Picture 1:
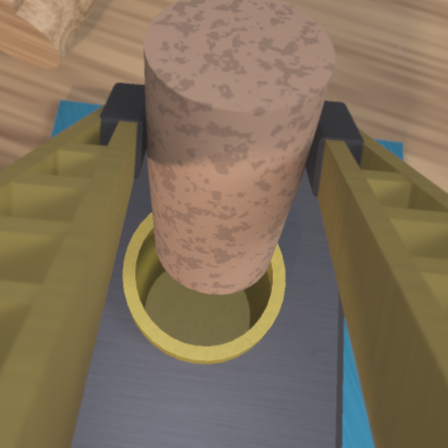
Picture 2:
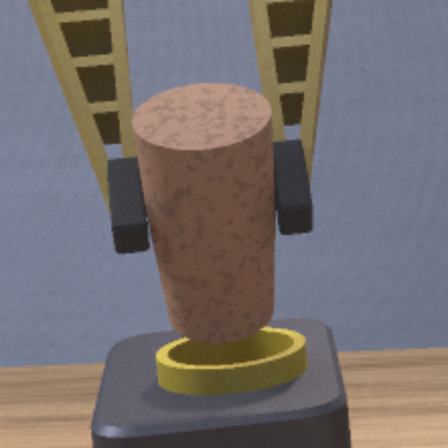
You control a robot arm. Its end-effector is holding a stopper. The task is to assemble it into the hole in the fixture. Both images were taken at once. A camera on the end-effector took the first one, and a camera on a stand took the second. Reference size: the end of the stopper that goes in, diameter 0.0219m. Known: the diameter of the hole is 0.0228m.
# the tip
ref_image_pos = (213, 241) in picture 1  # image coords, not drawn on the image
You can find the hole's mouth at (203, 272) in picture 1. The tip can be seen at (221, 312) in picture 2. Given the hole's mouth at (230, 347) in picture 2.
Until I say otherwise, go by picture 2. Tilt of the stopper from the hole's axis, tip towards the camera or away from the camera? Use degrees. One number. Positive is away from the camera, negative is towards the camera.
21

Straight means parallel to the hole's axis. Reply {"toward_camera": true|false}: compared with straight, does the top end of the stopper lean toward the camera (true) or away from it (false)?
{"toward_camera": true}

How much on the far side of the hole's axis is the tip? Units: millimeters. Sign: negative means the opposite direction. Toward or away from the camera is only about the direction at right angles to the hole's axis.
-3.3

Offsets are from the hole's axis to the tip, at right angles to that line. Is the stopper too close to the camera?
Yes.
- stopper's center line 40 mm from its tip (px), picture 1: (238, 45)
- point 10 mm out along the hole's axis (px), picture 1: (206, 258)
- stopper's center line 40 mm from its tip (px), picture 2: (202, 115)
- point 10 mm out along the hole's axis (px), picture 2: (225, 293)
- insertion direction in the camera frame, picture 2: [0.07, 0.98, 0.17]
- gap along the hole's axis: 7.5 mm
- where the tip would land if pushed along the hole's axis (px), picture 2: (225, 352)
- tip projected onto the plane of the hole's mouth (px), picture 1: (211, 253)
